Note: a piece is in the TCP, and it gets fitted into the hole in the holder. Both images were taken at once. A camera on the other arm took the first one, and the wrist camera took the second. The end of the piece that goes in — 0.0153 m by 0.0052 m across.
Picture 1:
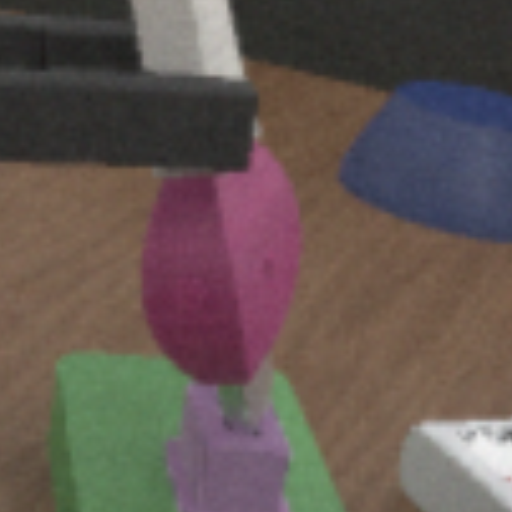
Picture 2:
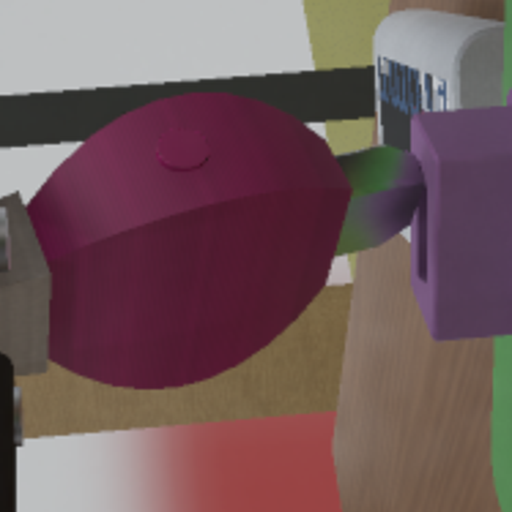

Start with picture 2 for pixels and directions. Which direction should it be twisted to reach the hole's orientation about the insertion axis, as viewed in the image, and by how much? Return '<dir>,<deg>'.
counterclockwise,26.2
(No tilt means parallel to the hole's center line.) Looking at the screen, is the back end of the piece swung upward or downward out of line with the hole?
downward
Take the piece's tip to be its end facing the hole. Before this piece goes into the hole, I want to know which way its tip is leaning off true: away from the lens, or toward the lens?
Away from the lens
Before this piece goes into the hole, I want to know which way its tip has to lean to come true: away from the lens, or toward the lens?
Toward the lens
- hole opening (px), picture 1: (237, 414)
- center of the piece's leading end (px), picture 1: (250, 420)
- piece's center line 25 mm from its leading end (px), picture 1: (228, 280)
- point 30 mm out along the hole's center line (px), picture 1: (266, 246)
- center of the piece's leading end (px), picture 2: (411, 193)
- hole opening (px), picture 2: (422, 227)
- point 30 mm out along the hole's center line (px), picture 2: (169, 248)
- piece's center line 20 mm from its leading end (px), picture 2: (254, 230)
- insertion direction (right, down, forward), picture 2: [1.00, -0.08, 0.04]
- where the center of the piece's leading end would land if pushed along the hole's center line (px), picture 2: (420, 192)
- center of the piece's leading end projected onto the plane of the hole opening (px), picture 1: (249, 426)
